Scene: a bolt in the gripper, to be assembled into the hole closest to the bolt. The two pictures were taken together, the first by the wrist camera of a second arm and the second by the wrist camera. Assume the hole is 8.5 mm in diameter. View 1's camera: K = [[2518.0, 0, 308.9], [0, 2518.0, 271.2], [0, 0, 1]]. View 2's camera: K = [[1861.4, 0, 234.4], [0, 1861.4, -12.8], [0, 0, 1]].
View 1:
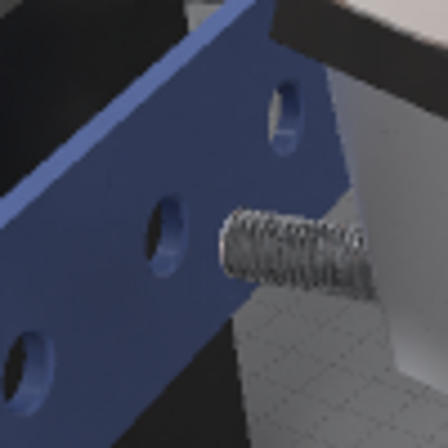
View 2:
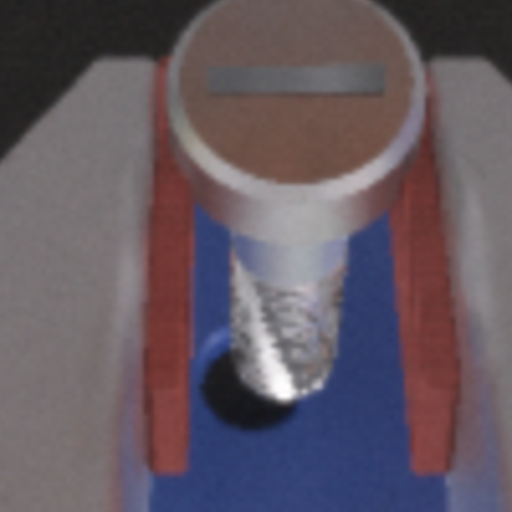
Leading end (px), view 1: (235, 242)
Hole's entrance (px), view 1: (168, 235)
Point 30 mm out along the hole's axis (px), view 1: (409, 275)
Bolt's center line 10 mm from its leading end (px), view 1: (316, 256)
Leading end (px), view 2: (283, 352)
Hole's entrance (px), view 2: (251, 376)
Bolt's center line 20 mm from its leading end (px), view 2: (289, 235)
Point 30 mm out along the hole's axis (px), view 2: (253, 208)
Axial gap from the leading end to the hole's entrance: 10 mm
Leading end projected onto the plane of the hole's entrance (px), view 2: (281, 402)
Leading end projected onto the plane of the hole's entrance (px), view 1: (154, 229)
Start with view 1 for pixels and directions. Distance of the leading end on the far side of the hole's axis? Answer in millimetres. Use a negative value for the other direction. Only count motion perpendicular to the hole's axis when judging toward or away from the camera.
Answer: -3
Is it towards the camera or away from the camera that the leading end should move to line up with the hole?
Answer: Away
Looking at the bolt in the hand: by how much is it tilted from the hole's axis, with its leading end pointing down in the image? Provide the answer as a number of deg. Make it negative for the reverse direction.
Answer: 0
